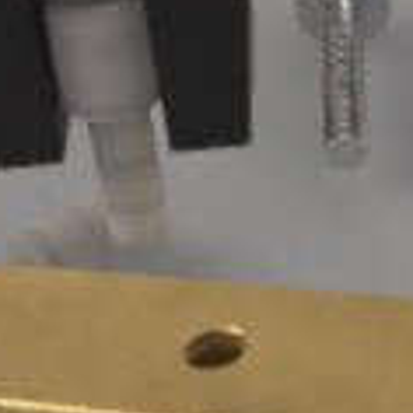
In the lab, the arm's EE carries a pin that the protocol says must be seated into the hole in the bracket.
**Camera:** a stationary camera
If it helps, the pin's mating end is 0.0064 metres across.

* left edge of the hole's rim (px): (183, 354)
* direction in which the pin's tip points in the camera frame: [0.13, 0.80, 0.58]

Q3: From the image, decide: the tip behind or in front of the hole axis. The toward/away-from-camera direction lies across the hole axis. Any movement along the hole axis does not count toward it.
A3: behind

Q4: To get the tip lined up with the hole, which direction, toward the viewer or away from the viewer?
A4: toward
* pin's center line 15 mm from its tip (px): (120, 127)
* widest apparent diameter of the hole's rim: 64 px
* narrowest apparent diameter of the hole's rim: 38 px
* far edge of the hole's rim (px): (210, 329)
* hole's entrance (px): (214, 347)

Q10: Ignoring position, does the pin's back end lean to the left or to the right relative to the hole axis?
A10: right
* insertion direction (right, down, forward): [0.17, 0.81, 0.56]
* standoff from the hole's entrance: 10.0 mm

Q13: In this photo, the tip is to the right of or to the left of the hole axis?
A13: left
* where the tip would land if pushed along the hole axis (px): (161, 322)
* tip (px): (143, 246)
